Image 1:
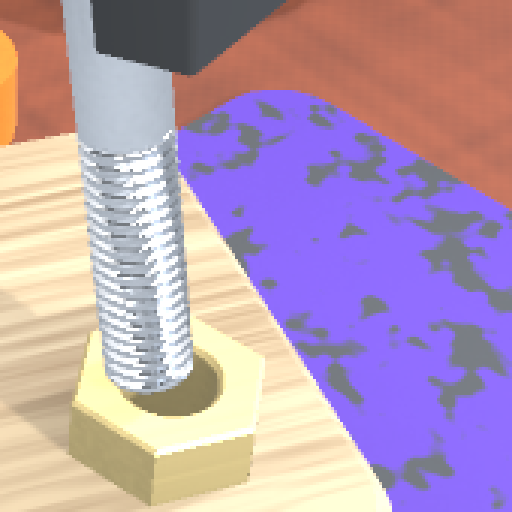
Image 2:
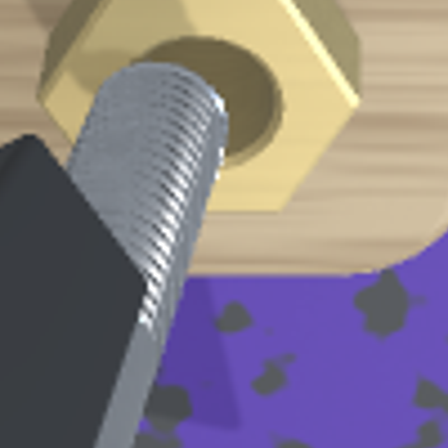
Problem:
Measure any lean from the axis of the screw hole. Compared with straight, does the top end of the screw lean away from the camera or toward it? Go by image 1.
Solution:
away
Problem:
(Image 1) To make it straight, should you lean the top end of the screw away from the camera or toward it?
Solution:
toward
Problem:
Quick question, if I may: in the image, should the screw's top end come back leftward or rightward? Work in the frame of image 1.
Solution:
It should come back 8.6° rightward.
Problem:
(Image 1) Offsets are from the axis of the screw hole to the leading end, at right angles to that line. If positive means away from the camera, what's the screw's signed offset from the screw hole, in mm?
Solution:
-1 mm
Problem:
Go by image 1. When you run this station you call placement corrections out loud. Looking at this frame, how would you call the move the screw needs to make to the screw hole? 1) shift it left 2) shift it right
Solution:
2
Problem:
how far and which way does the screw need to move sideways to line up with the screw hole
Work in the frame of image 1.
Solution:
2 mm right
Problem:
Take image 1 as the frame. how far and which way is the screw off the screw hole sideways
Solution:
2 mm left
